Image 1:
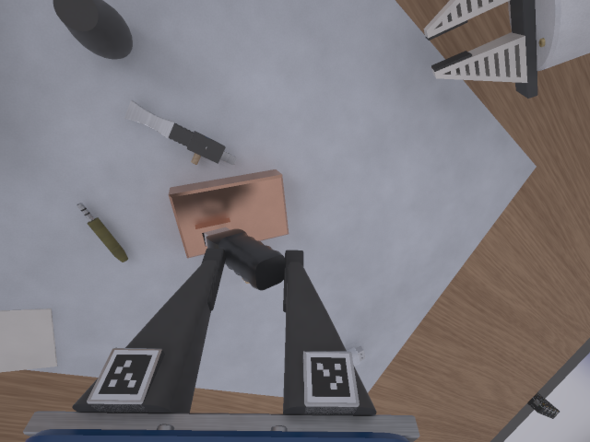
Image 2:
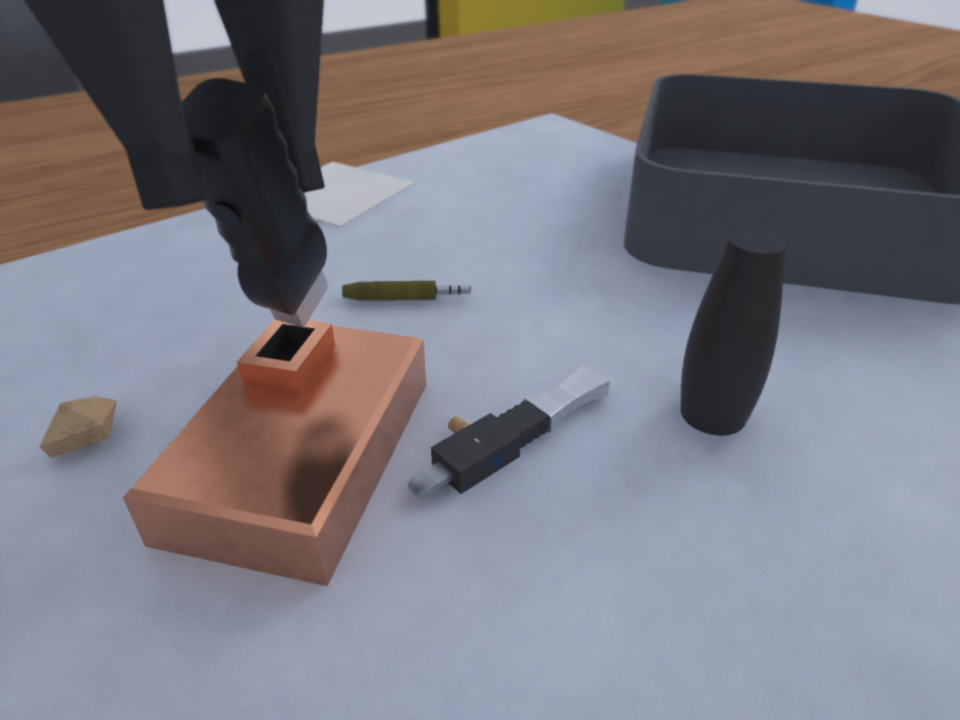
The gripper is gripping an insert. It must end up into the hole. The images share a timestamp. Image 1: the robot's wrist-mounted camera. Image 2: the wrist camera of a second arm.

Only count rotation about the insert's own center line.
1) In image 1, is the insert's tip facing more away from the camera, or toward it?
Away
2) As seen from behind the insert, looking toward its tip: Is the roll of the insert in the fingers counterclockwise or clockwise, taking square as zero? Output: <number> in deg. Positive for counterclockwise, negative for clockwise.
4
